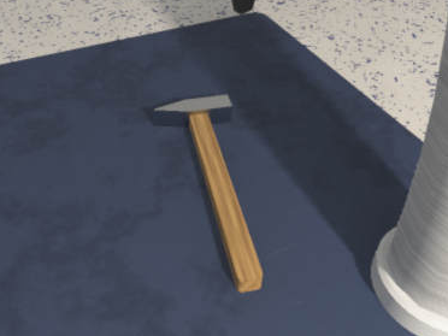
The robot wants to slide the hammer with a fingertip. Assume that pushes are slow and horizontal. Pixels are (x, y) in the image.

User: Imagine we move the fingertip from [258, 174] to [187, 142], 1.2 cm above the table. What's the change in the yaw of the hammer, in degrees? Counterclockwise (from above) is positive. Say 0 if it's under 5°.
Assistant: -36
